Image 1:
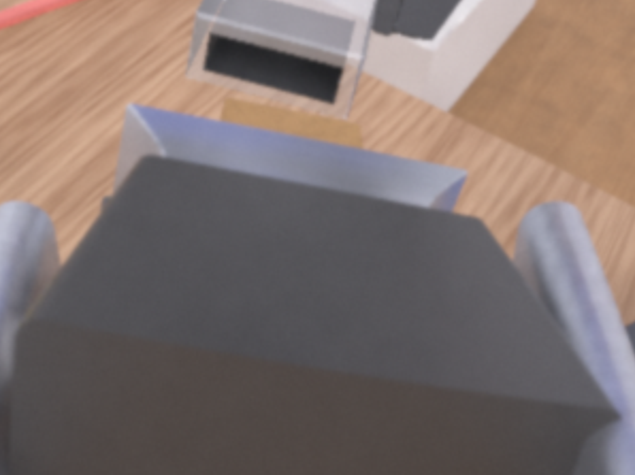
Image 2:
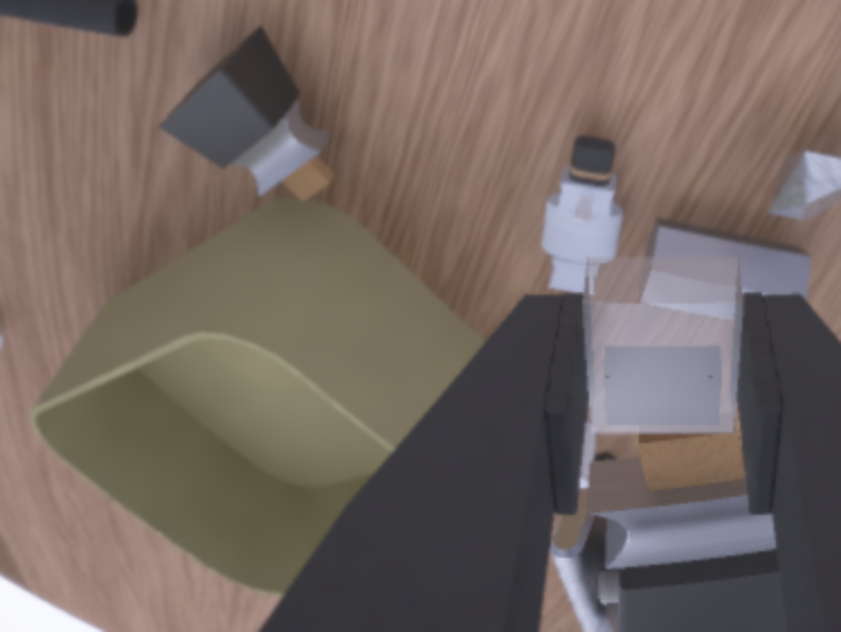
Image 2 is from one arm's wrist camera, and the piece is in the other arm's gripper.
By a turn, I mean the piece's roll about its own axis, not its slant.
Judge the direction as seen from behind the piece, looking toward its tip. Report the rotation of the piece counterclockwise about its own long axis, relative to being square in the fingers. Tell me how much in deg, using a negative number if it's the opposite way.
-13
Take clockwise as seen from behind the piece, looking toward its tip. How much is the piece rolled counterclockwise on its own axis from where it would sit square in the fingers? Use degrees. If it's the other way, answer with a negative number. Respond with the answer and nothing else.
-13
